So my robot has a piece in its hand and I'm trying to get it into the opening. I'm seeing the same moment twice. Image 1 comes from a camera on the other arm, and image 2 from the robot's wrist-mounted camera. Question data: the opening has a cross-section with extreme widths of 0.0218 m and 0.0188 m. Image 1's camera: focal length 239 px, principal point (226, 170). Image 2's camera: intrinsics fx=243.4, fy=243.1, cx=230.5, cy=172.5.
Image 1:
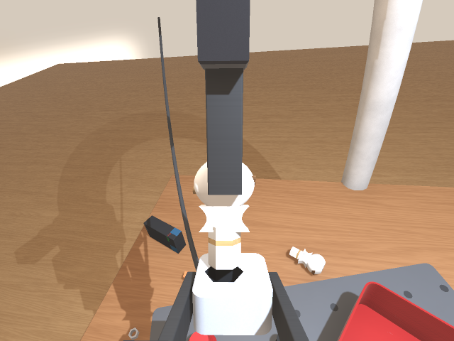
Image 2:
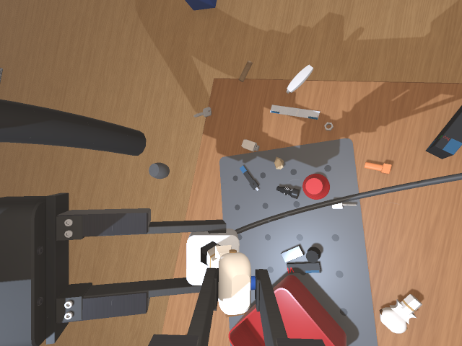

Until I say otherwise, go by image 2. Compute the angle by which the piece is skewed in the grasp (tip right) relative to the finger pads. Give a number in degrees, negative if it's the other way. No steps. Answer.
-17
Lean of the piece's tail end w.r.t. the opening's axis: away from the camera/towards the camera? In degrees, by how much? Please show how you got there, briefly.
Tip at (216, 255)
50 mm back along its center line: (236, 285)
If it were straight, that would be at (216, 287)
The difference has a component of 1.1 px towards the camera
At about 1.7 px/mm, that's 1.1 / 1.7 = 0.6 mm
Its tail end leans asin(0.6 / 50) = 1° that way, so its tip points away from the camera
Final answer: 1 degree towards
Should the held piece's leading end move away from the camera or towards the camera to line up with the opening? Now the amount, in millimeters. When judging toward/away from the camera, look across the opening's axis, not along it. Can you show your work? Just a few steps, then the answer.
Image 2: tip at (216, 255), opening at (212, 254)
Image 1: tip at (224, 264), opening at (224, 271)
Let g be the gap along the axis, d the offset away from image 2's camera, and s the offset to the right in image 2
s ≈ 3.5 mm
In image 2 it looks 0.7 mm out along the axis: 0.34 g + 0.94 d - 0.02 s = 0.7
In image 1 it looks 3.5 mm out along the axis: 0.84 g - 0.03 d + 0.53 s = 3.5
Solving: g = 2.0 mm, d = 0.1 mm
Final answer: 0.1 mm towards
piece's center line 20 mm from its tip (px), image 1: (224, 229)
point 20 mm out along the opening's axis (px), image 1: (223, 237)
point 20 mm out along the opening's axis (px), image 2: (211, 264)
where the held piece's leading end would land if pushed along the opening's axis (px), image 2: (217, 255)
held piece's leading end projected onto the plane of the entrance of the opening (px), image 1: (224, 268)
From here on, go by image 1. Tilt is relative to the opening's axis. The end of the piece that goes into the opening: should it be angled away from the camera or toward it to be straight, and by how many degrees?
Away from the camera, 13°
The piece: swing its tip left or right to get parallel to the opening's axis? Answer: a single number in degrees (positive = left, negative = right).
0
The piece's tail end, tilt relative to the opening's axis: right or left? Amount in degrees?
0 degrees
